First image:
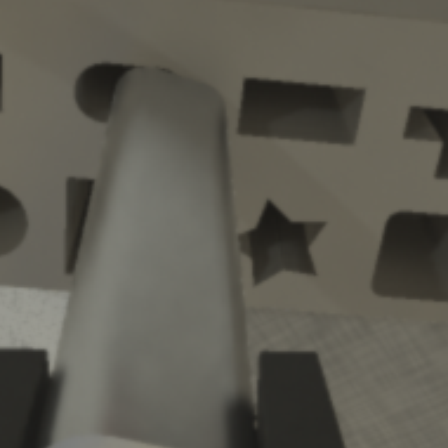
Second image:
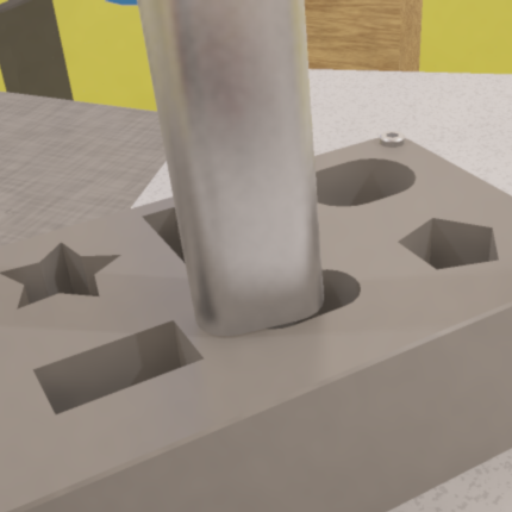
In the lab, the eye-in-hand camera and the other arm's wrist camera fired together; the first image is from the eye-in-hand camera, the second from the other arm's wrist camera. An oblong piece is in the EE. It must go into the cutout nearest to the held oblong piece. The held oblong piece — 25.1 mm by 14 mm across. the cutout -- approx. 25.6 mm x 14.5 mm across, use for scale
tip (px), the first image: (170,103)
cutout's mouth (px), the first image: (132,96)
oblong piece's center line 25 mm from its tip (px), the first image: (167,158)
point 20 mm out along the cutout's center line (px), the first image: (122,135)
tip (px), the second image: (259,307)
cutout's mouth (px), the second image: (300,297)
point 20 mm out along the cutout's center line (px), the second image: (296,207)
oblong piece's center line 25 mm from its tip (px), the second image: (245,189)
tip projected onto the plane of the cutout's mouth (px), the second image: (260,310)
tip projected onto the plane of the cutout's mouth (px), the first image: (170,102)
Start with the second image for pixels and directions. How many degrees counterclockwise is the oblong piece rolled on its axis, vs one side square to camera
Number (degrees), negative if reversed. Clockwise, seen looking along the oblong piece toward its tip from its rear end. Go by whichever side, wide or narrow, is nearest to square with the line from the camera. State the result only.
10.9
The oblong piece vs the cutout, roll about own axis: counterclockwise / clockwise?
clockwise
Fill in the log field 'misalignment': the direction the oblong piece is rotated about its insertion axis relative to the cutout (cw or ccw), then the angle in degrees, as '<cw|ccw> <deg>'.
cw 13.2
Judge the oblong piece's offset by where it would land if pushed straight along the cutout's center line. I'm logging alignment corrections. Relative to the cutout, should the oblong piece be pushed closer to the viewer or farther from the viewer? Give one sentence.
It should be pushed farther from the viewer.
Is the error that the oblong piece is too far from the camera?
No
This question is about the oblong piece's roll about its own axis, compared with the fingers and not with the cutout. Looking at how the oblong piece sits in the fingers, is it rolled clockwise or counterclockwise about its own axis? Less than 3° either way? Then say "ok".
clockwise
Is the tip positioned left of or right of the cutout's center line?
left
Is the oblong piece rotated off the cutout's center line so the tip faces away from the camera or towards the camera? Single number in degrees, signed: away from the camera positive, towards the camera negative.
-0.5
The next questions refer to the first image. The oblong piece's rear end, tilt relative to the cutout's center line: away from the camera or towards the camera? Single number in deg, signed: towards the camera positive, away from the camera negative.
-1.2
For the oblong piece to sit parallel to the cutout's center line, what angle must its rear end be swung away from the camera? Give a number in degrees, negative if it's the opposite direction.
-1.2
